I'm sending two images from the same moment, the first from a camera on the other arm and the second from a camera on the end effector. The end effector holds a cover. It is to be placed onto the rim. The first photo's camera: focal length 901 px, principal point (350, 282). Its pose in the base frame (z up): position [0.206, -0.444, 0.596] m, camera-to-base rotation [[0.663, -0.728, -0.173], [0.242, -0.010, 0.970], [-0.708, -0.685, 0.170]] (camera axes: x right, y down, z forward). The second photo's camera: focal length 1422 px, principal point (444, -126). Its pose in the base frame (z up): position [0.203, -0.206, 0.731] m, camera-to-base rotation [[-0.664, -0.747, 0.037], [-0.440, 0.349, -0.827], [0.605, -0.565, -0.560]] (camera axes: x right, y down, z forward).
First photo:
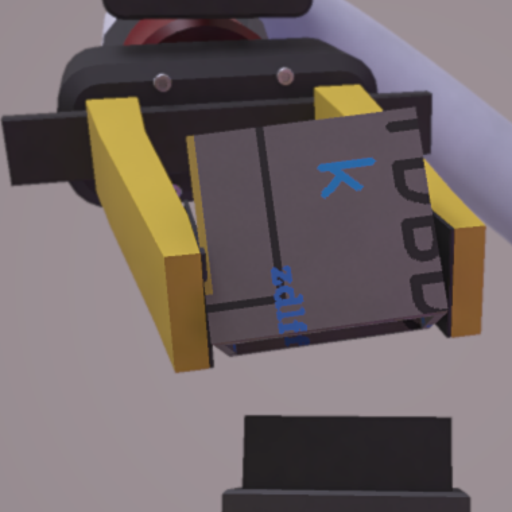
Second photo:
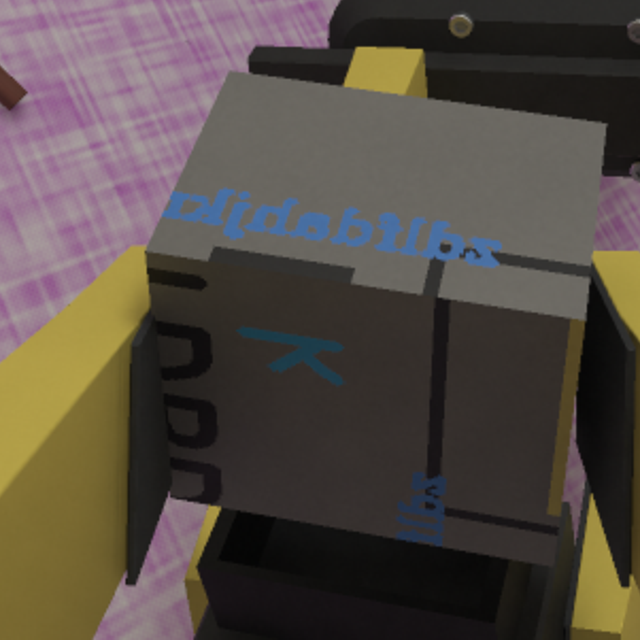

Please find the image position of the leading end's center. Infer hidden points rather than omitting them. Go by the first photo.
(330, 336)
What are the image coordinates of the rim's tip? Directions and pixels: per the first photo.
(351, 418)
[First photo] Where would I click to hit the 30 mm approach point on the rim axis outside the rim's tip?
(353, 238)
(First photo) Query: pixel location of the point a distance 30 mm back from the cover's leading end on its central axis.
(305, 161)
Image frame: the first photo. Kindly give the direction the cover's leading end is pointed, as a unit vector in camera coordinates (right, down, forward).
[0.14, 0.98, -0.15]
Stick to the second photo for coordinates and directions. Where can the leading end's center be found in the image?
(384, 427)
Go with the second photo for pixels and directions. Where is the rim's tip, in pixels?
(368, 509)
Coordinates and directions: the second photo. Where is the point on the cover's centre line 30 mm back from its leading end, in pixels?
(389, 208)
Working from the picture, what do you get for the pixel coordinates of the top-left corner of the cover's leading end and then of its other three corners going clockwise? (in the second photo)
(242, 307), (576, 361), (553, 569), (170, 500)
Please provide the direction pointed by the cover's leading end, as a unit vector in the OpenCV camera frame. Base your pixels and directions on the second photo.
[-0.04, 0.85, 0.53]
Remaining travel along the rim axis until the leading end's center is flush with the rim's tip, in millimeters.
13.2 mm
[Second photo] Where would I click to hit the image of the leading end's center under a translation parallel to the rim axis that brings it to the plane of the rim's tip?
(403, 507)
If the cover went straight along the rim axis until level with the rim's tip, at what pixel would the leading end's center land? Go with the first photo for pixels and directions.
(329, 418)
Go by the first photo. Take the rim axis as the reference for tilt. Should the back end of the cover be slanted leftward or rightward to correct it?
It should be slanted rightward.
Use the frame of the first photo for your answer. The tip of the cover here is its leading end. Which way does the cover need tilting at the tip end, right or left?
Left
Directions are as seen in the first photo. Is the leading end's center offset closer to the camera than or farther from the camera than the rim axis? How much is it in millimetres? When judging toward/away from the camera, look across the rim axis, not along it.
closer, 0.5 mm
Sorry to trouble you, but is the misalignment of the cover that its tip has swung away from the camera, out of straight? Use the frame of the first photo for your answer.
Yes
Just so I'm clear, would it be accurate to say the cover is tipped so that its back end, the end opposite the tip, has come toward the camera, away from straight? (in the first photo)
Yes
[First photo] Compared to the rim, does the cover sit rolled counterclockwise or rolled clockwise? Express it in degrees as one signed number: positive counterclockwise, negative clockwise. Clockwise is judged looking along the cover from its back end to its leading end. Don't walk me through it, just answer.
5
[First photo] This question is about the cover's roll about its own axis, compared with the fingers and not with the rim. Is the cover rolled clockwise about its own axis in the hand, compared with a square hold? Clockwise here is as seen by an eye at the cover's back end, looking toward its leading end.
yes
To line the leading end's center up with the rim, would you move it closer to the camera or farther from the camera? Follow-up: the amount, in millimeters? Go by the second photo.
farther, 1.0 mm
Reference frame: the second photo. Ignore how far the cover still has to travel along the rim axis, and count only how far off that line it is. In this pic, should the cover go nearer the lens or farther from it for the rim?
Farther
